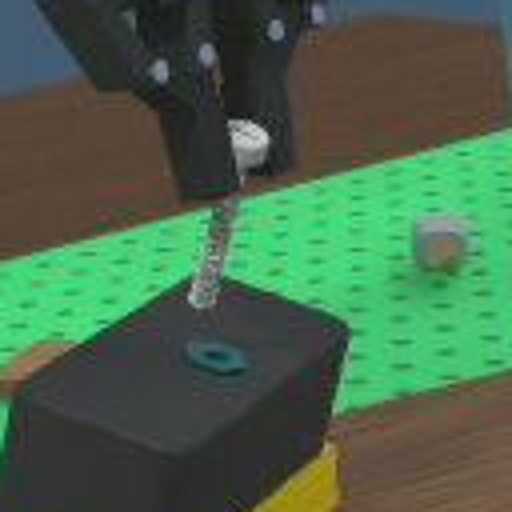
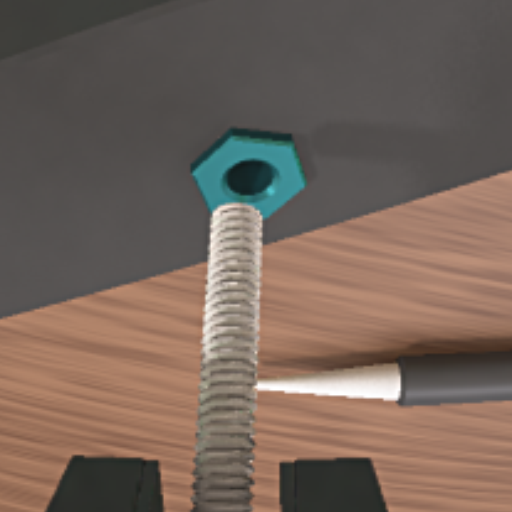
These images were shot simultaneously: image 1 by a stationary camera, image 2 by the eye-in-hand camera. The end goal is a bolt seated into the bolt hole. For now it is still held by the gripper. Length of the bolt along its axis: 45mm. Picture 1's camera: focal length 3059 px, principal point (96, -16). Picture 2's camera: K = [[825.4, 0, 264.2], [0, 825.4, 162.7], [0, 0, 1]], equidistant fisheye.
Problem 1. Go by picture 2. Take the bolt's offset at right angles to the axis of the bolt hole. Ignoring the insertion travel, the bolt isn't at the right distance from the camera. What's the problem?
It's too close to the camera.
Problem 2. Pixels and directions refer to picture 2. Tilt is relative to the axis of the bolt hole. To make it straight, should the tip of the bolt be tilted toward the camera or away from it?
The tip should be tilted 7° away from the camera.
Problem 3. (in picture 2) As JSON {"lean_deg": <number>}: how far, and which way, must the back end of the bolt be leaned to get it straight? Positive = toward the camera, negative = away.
{"lean_deg": 7}
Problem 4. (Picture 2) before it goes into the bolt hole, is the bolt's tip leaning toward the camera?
yes
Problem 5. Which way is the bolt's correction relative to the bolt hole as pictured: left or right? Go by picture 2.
Right
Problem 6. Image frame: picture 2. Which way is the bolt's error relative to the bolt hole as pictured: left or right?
Left
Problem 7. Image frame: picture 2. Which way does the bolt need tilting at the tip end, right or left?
Left
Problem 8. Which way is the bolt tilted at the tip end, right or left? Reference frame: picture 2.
Right
